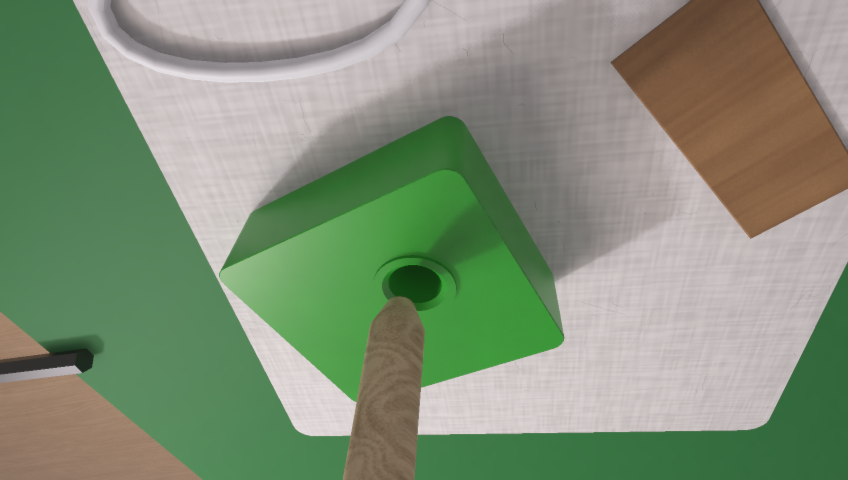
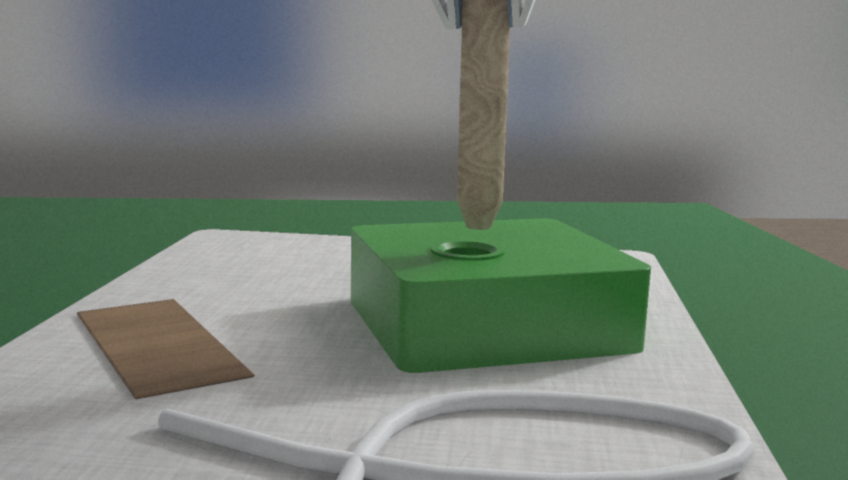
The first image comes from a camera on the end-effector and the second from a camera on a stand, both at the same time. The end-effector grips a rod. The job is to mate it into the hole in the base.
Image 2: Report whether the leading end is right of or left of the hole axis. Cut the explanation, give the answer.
Right
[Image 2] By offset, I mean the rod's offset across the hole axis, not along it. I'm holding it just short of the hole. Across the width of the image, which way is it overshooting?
To the right.
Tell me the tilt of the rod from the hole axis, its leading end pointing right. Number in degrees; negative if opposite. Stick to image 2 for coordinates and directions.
0
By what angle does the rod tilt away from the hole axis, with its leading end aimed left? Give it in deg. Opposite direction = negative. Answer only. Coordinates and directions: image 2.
0
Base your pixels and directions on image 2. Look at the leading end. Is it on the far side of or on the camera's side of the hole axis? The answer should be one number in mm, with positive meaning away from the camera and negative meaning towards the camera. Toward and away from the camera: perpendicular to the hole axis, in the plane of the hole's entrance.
-0.9
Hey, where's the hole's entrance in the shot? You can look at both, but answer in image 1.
(414, 288)
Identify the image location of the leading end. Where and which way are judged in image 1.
(400, 306)
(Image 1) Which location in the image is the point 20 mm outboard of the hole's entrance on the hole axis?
(409, 333)
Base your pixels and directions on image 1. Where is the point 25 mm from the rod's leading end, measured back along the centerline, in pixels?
(392, 368)
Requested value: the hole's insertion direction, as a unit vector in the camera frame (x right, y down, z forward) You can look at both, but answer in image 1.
[0.06, -0.63, 0.77]
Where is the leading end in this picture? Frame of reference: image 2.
(478, 227)
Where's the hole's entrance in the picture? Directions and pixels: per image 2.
(467, 248)
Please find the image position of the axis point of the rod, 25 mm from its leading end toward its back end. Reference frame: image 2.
(481, 163)
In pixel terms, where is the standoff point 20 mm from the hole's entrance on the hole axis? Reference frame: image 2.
(469, 198)
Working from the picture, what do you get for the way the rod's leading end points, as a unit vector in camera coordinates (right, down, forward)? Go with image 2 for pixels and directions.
[-0.02, 0.97, 0.23]
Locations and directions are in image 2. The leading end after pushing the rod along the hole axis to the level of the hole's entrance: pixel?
(477, 249)
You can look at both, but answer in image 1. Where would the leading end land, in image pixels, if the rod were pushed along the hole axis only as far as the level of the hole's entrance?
(402, 287)
